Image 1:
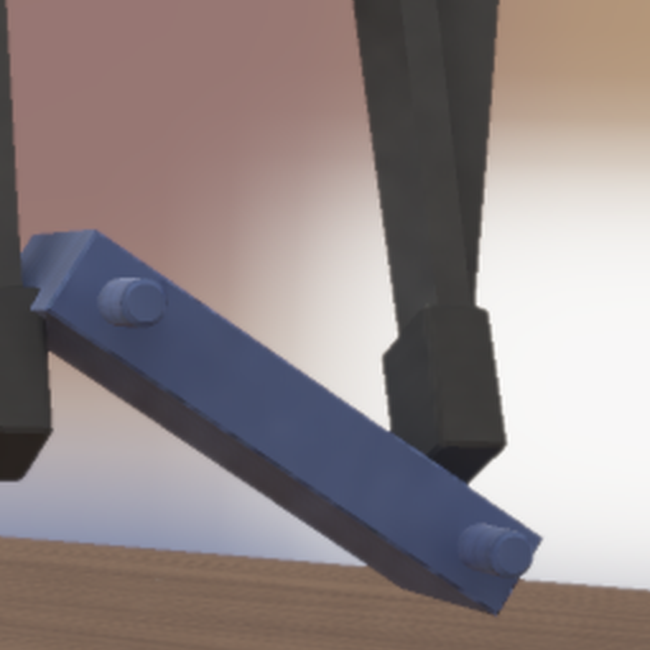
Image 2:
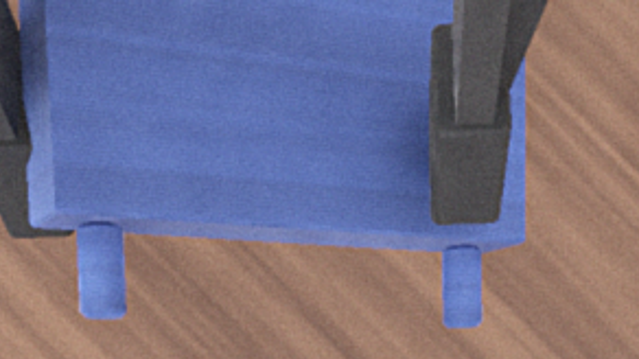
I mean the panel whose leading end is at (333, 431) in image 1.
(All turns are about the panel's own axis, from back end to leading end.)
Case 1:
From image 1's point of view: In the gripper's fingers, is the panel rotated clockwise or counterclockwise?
Clockwise
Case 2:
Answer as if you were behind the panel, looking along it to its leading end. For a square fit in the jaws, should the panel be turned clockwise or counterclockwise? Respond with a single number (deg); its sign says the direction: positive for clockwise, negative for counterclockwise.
31
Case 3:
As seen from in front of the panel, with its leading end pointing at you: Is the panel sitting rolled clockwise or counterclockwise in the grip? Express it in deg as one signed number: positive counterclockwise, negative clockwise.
-31
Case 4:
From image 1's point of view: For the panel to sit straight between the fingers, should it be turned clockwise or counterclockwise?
Counterclockwise
